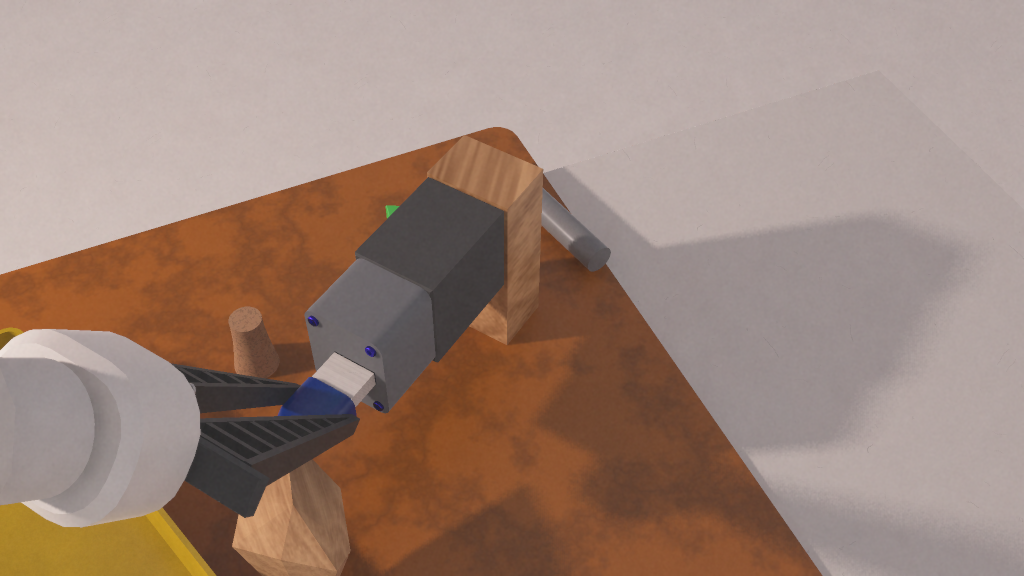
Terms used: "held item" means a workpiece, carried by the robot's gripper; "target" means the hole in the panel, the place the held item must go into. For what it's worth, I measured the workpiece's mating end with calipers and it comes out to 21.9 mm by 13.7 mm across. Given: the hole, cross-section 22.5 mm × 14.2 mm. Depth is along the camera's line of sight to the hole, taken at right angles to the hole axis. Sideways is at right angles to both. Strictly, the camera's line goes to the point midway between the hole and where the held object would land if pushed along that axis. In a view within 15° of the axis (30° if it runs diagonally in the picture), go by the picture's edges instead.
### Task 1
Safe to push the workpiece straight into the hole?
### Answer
Yes. It's lined up and straight, so guide it straight in.
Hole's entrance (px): (356, 371)
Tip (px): (355, 371)
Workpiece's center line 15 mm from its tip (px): (335, 394)
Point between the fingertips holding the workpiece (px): (324, 408)
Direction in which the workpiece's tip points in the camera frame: [0.53, -0.64, 0.56]

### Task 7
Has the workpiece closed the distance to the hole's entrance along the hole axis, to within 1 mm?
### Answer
Yes
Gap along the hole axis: 0.2 mm
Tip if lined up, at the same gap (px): (355, 371)
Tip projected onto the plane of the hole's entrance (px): (356, 371)
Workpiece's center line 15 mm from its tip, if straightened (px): (335, 394)
